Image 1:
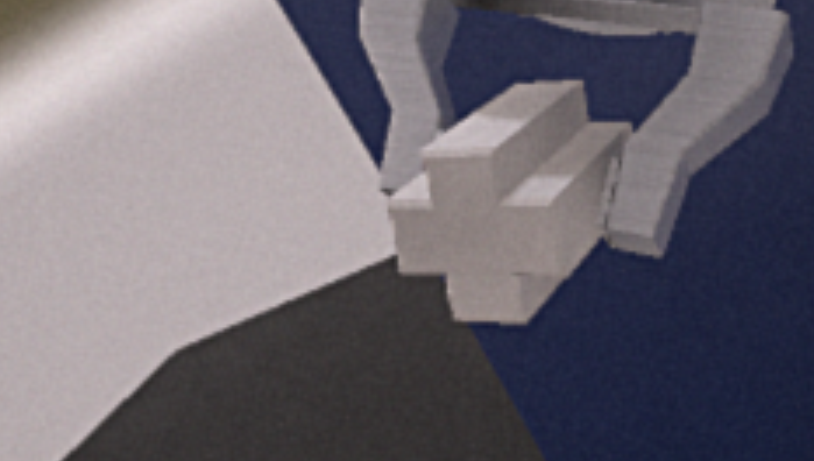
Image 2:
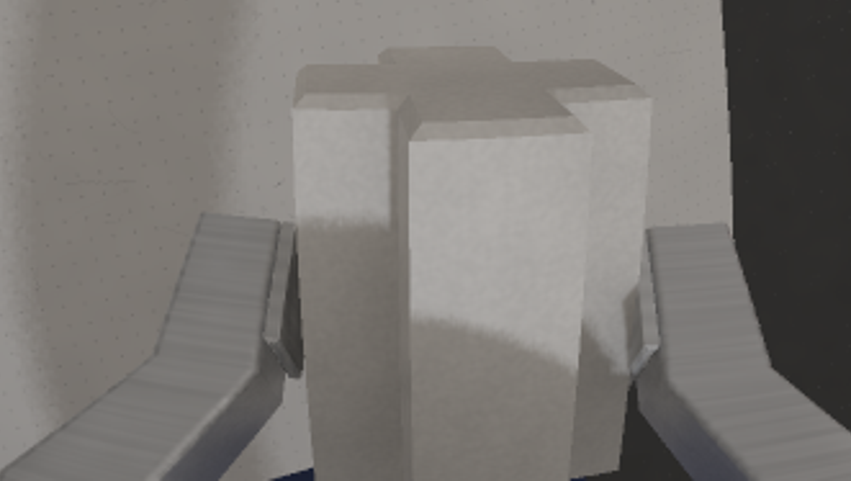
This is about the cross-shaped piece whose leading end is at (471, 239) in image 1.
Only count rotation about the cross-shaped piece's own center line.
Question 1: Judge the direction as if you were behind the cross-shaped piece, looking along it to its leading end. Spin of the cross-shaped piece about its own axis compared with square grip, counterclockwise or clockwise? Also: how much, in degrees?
11° clockwise
